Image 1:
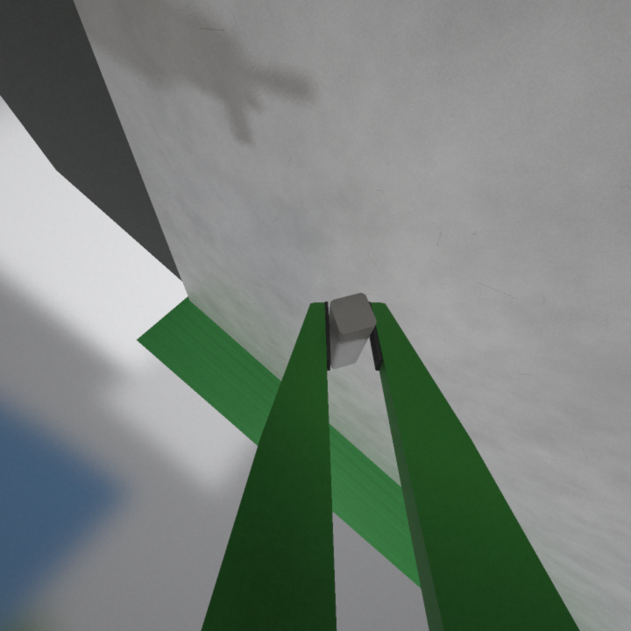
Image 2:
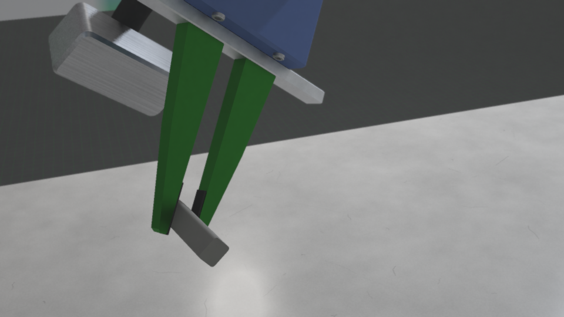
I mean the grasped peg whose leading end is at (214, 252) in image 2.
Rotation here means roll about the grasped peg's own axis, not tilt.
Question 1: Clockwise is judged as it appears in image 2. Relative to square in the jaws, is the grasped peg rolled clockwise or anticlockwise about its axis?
clockwise

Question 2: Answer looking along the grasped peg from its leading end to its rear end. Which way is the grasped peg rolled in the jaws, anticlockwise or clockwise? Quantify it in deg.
clockwise, 16 deg
